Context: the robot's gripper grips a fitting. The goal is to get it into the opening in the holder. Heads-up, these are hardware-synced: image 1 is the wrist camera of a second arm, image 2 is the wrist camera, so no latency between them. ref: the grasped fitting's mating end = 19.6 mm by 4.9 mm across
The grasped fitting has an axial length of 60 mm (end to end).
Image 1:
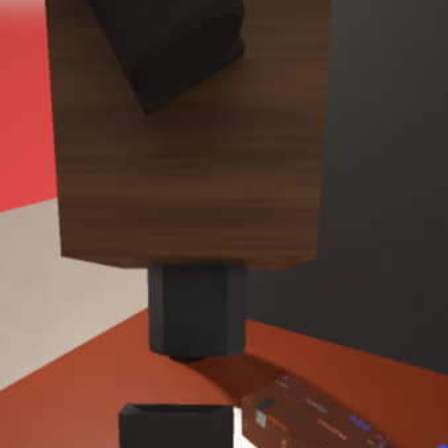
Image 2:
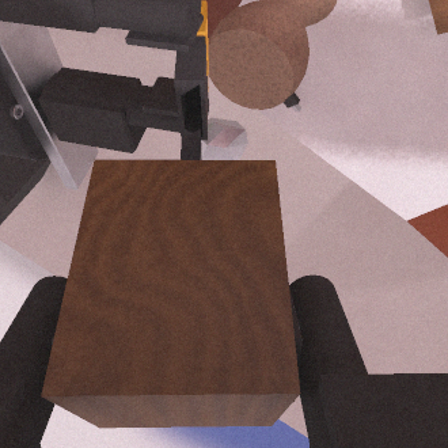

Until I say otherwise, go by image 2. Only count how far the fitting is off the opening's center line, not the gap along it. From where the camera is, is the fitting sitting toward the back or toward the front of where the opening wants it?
back
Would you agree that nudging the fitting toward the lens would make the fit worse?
No
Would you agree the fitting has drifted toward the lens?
No
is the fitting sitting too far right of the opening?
yes
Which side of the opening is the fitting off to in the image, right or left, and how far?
Right, 1 mm
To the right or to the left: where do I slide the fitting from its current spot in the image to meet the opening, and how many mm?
To the left, 1 mm
